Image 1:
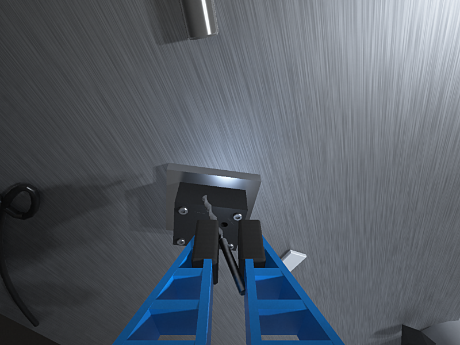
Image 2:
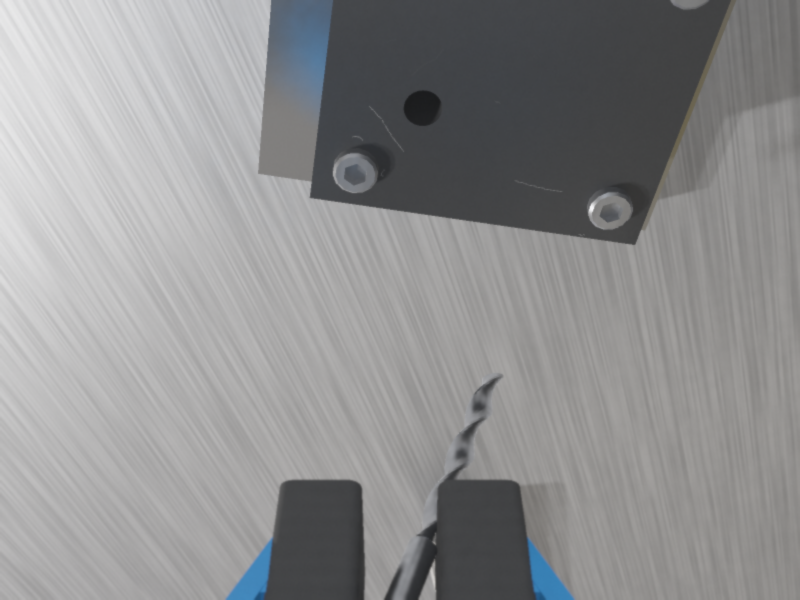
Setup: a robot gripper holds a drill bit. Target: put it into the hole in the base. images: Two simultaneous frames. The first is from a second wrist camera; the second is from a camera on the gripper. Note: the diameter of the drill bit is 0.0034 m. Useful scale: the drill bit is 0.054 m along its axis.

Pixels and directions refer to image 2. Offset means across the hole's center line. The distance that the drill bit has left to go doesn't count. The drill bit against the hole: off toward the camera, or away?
away
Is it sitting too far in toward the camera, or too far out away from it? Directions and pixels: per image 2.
Too far out away from it
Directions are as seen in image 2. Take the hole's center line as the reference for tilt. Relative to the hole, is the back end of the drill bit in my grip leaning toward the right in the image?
No
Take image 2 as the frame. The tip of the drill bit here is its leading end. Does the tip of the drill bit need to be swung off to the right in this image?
No.
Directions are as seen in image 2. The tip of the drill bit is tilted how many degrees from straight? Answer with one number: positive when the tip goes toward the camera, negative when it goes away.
-2°
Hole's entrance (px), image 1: (224, 224)
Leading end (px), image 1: (204, 197)
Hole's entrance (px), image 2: (422, 108)
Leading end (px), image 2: (492, 377)
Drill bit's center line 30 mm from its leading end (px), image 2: (422, 547)
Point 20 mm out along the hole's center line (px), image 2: (425, 189)
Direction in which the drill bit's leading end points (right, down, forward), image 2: [0.34, -0.57, 0.75]
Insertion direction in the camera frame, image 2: [0.01, -0.61, 0.80]
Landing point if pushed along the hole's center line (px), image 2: (486, 324)
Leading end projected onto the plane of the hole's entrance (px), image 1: (205, 183)
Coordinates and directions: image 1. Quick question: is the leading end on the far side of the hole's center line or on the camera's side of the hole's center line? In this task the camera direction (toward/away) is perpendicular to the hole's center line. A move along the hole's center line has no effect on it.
Camera's side
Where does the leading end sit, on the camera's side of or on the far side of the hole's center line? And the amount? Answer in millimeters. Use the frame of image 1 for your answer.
Camera's side, 34 mm
